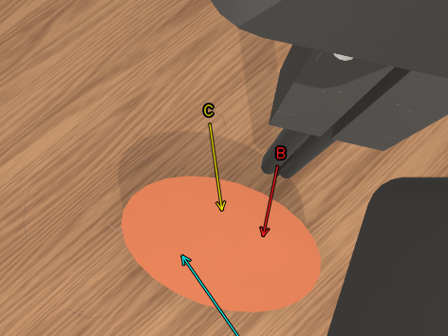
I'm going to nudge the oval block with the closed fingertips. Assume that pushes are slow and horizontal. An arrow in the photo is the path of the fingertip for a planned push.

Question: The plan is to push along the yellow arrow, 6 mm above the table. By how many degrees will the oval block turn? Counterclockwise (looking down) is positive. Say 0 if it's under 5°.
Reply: 0
